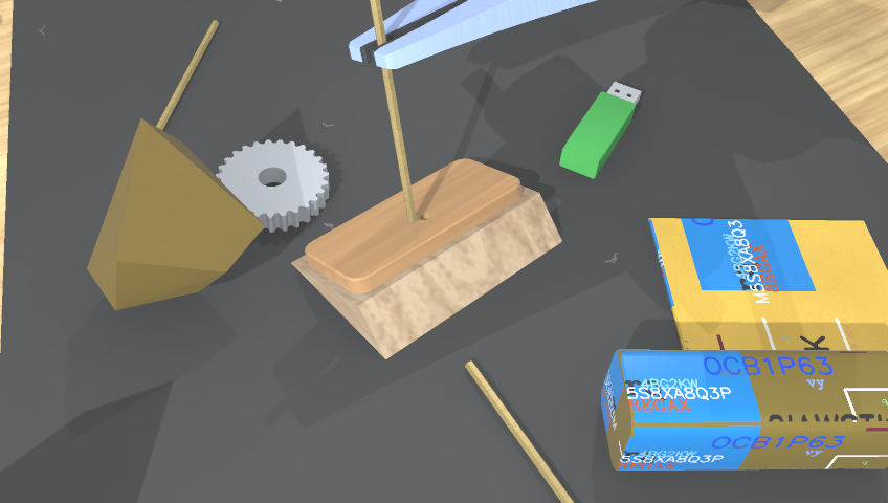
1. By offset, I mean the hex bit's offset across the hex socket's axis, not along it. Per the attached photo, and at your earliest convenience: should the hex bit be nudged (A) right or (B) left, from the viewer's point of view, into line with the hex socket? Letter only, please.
A

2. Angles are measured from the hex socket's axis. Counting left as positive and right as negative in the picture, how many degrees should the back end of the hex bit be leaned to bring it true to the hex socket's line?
2°

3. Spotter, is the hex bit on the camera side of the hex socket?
Yes

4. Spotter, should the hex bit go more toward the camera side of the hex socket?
No
